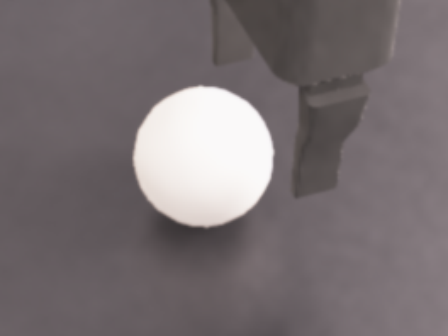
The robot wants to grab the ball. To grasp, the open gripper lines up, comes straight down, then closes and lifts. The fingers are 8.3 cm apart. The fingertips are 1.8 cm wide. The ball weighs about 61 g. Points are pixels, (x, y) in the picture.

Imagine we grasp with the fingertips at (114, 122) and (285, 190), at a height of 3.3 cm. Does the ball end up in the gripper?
Yes.
